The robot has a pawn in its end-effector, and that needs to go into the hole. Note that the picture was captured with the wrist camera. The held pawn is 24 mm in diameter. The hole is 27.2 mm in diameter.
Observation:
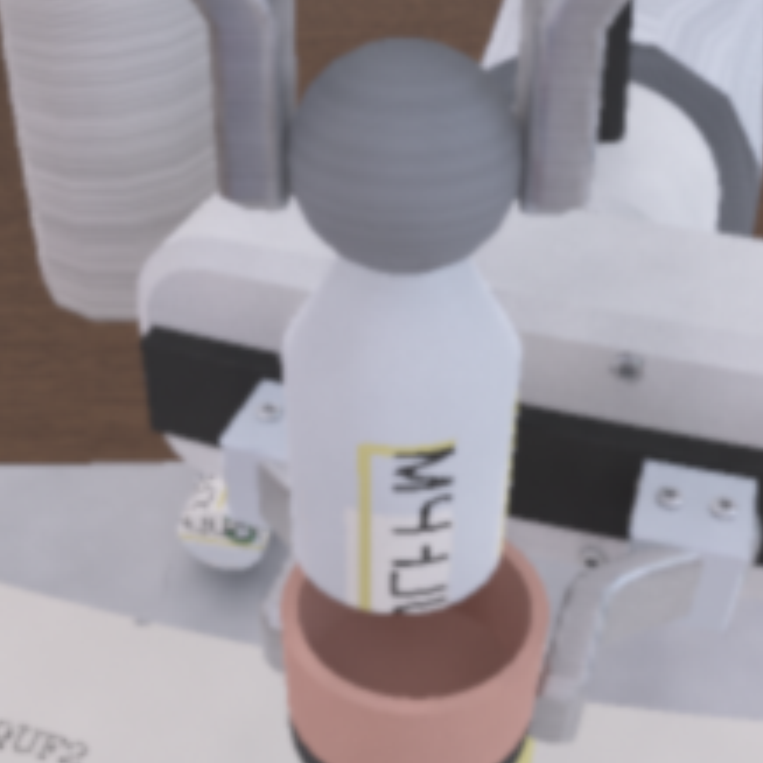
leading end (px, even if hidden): (397, 538)
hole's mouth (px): (415, 605)
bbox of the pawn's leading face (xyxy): [297, 473, 497, 612]
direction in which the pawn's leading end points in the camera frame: [0.01, 0.88, 0.47]
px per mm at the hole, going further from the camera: 6.5
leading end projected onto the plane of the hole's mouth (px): (396, 575)
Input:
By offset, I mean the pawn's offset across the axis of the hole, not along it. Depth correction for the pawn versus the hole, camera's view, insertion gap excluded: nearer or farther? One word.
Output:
nearer
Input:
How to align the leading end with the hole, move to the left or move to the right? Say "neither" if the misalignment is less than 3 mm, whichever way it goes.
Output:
neither
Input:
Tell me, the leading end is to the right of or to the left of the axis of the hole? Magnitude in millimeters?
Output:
left, 2.3 mm
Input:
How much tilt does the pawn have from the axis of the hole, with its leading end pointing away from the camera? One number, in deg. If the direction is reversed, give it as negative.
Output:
-1
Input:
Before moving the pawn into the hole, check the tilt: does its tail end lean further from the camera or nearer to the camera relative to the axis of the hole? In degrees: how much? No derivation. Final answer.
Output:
further, 1°
